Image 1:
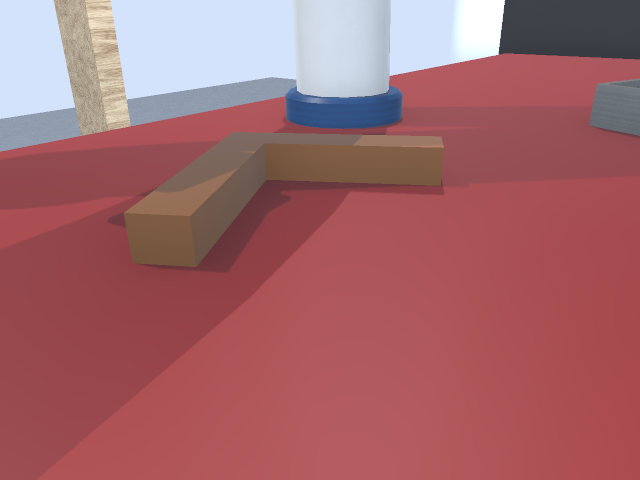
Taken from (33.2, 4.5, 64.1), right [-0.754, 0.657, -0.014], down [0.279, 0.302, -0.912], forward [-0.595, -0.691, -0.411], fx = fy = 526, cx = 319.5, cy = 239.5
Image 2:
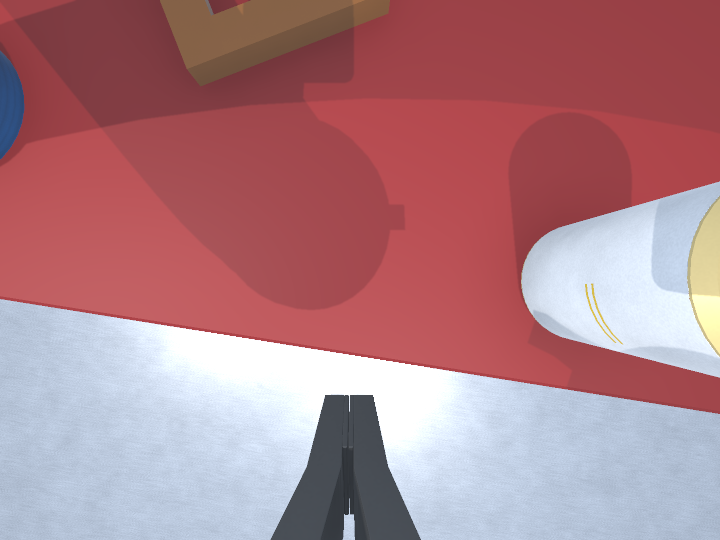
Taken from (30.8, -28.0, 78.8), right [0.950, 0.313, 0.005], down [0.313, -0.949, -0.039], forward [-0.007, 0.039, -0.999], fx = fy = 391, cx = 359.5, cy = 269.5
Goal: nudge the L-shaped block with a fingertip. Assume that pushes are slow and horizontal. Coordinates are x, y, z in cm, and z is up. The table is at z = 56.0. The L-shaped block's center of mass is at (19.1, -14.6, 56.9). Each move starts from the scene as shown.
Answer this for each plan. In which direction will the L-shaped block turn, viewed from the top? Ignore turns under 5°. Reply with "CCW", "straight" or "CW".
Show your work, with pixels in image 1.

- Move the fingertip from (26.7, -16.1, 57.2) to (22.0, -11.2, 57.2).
Center of mass: (280, 172)
Path: (104, 197) to (273, 199)
Looking along the push, its line passes 4.4 cm right of the center of mass.
Pushing on the right turns it counterclockwise.
Answer: CCW

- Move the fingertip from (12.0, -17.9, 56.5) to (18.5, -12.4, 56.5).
Center of mass: (280, 172)
Path: (342, 142) to (320, 188)
Looking along the push, its line passes 2.0 cm left of the center of mass.
Pushing on the left turns it clockwise.
Answer: CW

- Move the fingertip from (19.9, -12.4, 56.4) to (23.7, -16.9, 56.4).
Center of mass: (280, 172)
Path: (296, 198) to (167, 193)
Looking along the push, its line passes 2.0 cm left of the center of mass.
Pushing on the left turns it clockwise.
Answer: CW

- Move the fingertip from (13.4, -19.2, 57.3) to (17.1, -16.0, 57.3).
Center of mass: (280, 172)
Path: (310, 129) to (294, 150)
Looking along the push, its line passes 0.2 cm left of the center of mass.
That leaves almost no lever to turn it.
Answer: straight
